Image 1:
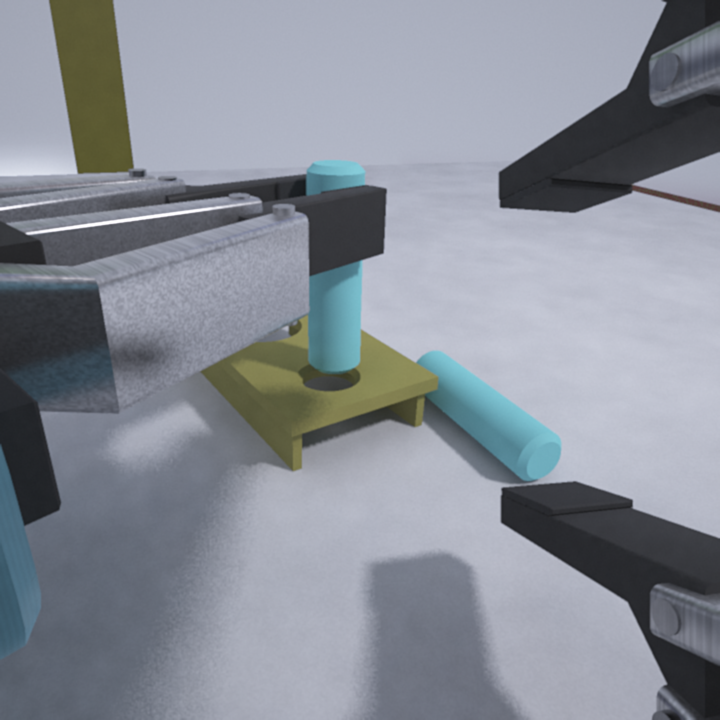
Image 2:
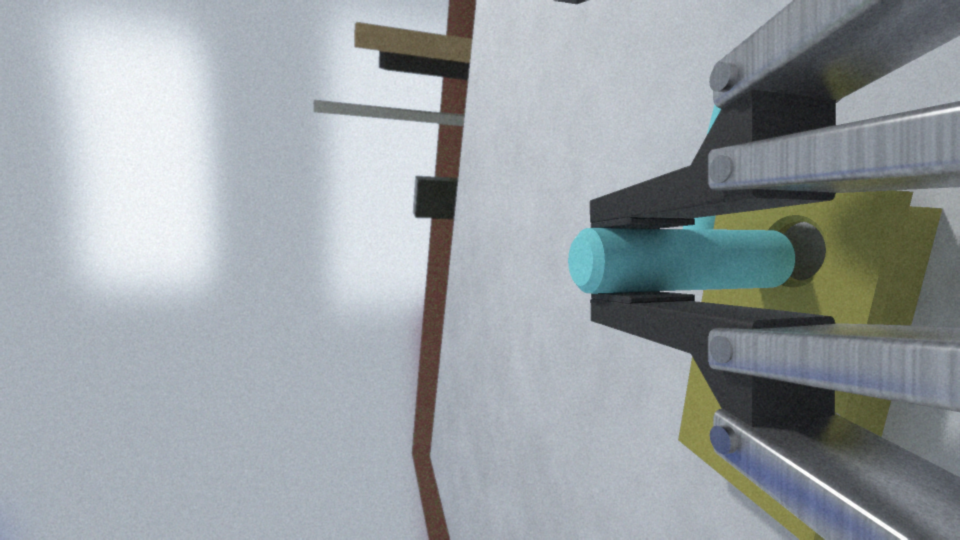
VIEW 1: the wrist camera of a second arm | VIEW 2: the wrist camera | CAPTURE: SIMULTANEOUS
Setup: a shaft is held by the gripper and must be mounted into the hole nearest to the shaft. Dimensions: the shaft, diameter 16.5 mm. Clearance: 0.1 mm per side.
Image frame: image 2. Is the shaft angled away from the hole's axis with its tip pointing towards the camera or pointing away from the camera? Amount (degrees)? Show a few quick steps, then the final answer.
Tip at [773, 259]
50 mm back along its center line: [624, 260]
If it were straight, that would be at [624, 257]
The difference has a component of 0.1 px away from the camera
At about 2.26 px/mm, that's 0.1 / 2.26 = 0.0 mm
Its back end leans asin(0.0 / 50) = 0° that way
Answer: 0 degrees
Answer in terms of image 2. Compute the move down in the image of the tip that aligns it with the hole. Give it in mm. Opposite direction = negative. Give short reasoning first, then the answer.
Tip at [773, 259], hole at [791, 251]
Gap along the axis ≈ 1.4 mm
Pushed straight in, it lands at [777, 259]
Its miss has a component of 7.9 px down in the image
Scale that way ≈ 3.5 px/mm
Offset = 7.9 / 3.5 = 2.3 mm
Answer: -2.3
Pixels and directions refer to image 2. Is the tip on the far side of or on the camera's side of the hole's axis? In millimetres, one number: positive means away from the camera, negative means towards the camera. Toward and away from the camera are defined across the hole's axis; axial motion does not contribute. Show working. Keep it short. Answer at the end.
Image 2: tip at [773, 259], hole at [791, 251]
Image 1: tip at [334, 365], hole at [328, 375]
Let g be the gap along the axis, d the offset away from image 2's camera, and s the offset downward in image 2
s ≈ 2.3 mm
In image 2 it looks 4.2 mm out along the axis: 0.64 g + 0.77 d - 0.01 s = 4.2
In image 1 it looks 3.4 mm out along the axis: 0.88 g + 0.32 d + 0.34 s = 3.4
Solving: g = 1.4 mm, d = 4.3 mm
Answer: 4.3
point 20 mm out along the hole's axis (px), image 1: [329, 317]
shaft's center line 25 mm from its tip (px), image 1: [334, 292]
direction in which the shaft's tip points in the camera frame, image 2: [0.96, -0.01, 0.29]
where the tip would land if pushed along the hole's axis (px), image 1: [334, 369]
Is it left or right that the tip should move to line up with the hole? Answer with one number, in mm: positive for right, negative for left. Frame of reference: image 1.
-1.7
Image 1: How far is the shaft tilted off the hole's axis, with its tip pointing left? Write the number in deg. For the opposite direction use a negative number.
-1
